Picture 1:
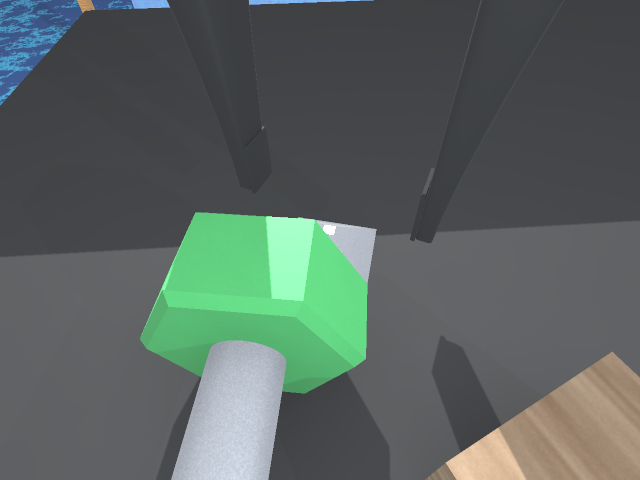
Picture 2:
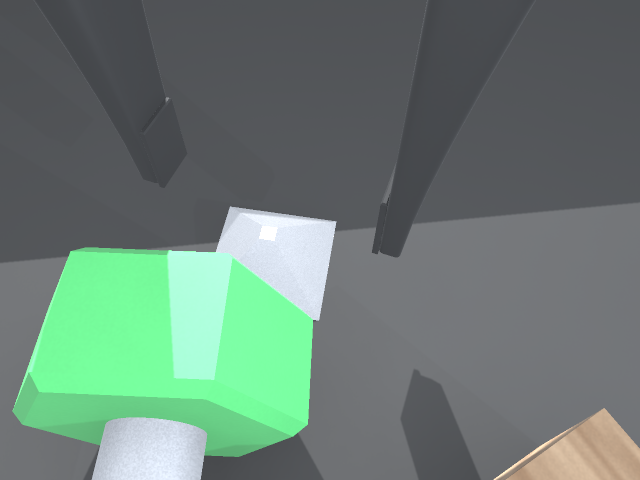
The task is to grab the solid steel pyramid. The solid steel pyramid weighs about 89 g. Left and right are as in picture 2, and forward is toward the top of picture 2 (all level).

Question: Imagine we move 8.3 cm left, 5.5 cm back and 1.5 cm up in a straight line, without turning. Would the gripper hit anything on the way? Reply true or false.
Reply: true
